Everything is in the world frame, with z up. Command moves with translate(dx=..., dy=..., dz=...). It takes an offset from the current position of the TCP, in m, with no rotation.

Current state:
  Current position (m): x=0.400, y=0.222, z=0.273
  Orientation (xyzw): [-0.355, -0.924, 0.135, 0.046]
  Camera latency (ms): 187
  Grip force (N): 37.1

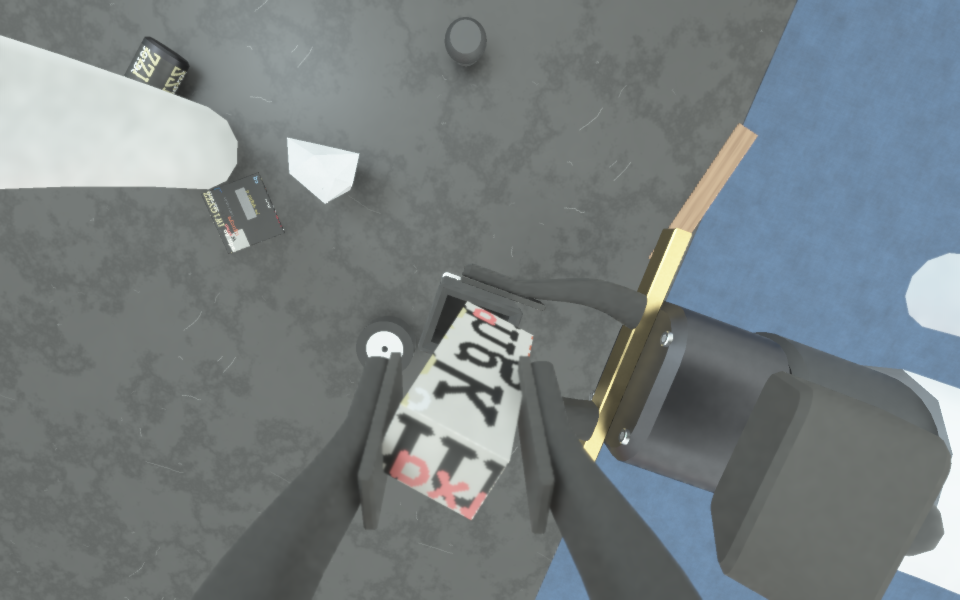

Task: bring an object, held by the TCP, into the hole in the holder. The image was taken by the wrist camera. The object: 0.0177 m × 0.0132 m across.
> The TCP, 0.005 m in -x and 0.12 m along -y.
translate(dx=-0.005, dy=-0.120, dz=0.000)
